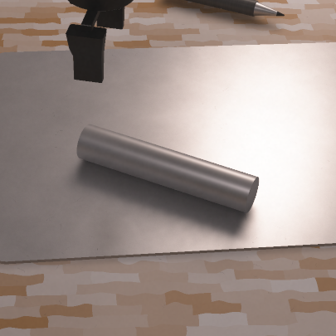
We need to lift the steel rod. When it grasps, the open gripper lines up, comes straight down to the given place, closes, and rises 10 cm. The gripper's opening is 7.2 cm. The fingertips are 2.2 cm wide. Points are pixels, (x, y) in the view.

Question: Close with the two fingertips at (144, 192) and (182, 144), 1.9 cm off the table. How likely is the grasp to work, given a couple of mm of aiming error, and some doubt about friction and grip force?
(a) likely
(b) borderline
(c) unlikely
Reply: b
